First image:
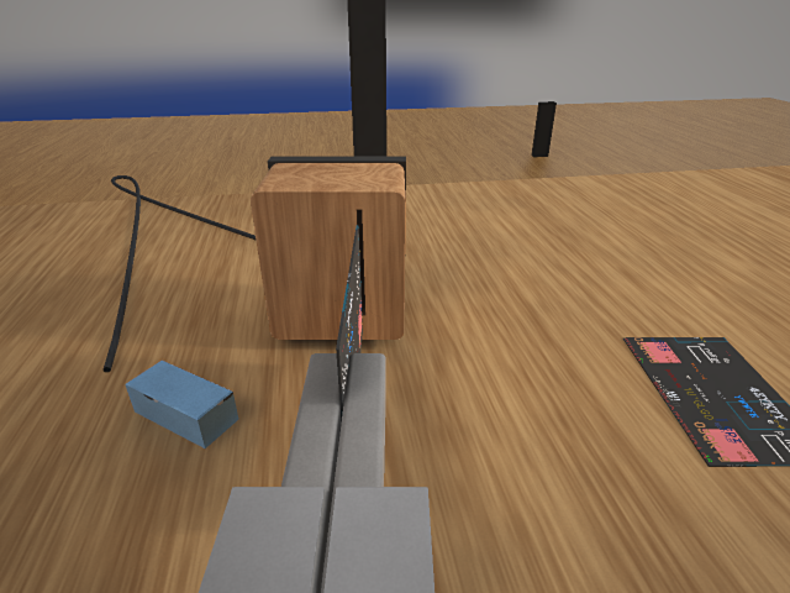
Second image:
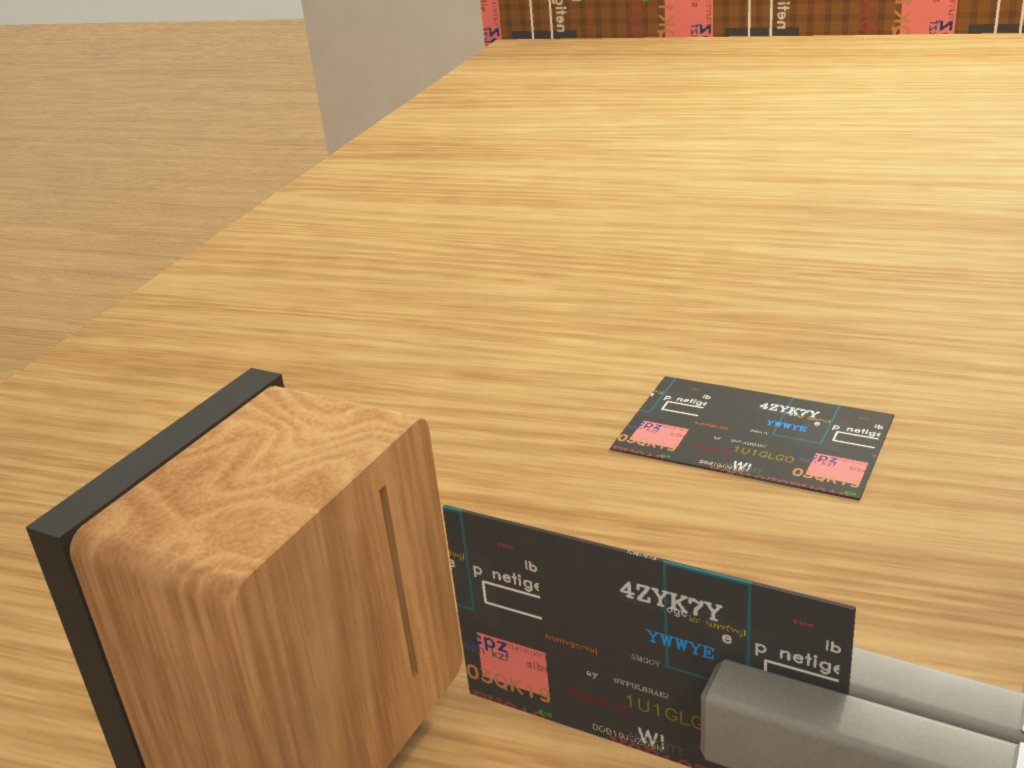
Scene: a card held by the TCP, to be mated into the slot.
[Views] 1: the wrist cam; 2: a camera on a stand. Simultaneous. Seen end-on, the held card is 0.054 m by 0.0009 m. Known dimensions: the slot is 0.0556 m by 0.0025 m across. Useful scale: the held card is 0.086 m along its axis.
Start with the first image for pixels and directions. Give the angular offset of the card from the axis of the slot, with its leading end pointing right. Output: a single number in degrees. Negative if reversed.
0
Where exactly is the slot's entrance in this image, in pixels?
[361, 265]
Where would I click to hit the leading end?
[359, 281]
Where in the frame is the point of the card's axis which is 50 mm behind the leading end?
[351, 349]
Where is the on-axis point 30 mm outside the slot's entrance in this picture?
[357, 298]
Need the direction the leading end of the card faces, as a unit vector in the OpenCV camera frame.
[0.00, -0.51, 0.86]
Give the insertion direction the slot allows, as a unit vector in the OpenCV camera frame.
[0.00, -0.51, 0.86]
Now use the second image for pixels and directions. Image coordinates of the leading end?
[457, 603]
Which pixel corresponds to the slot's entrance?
[400, 587]
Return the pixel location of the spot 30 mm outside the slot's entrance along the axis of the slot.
[514, 621]
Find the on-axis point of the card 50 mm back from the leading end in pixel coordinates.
[667, 665]
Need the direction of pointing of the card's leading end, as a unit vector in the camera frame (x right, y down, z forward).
[-0.88, -0.16, 0.44]
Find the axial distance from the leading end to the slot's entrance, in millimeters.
15.2 mm
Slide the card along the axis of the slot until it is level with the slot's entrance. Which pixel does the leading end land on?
[400, 587]
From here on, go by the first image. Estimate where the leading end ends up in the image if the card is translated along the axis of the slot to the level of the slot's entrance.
[361, 265]
